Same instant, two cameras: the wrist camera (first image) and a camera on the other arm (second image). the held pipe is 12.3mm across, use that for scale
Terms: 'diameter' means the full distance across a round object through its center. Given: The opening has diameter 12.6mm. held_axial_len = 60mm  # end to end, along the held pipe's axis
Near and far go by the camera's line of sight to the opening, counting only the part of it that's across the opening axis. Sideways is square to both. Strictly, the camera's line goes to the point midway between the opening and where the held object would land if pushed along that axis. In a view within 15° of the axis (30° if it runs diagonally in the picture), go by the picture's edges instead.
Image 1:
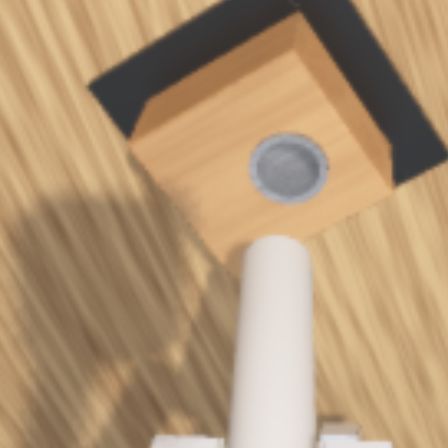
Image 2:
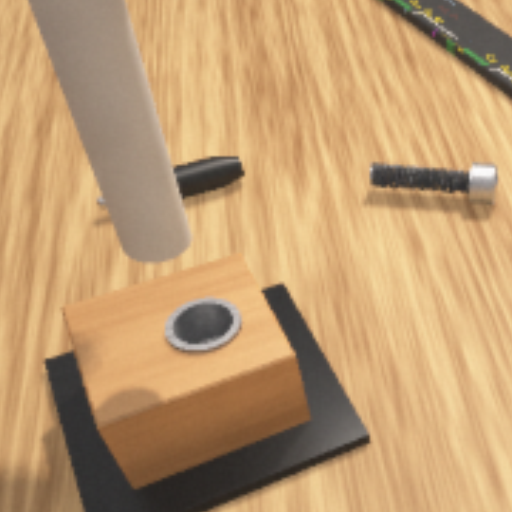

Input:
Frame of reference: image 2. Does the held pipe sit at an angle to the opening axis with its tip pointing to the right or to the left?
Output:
left
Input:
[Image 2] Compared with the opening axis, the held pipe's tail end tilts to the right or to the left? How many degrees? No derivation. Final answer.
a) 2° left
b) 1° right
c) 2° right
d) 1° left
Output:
c
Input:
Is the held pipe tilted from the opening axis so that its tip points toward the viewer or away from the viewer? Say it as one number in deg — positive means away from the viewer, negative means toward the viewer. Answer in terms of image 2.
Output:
+2
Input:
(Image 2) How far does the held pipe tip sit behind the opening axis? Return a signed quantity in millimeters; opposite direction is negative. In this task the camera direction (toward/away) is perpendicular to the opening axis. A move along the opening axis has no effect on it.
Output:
-4
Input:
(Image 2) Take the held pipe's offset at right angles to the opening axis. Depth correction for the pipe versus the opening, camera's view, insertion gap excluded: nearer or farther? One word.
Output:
farther
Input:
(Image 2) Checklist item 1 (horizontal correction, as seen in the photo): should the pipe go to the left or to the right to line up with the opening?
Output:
Right
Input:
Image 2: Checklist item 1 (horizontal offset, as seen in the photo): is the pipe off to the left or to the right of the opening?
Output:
Left
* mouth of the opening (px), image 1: [288, 170]
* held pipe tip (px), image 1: [277, 264]
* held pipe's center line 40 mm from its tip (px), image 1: [272, 419]
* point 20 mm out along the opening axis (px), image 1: [281, 221]
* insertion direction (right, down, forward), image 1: [-0.02, -0.38, 0.92]
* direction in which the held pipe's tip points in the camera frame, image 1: [-0.07, -0.40, 0.92]
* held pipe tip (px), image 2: [157, 240]
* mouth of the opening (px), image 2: [203, 323]
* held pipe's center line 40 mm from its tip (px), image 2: [88, 34]
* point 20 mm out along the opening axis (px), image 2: [177, 253]
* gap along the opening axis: 27 mm
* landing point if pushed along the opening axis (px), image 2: [194, 338]
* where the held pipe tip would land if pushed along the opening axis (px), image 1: [286, 190]
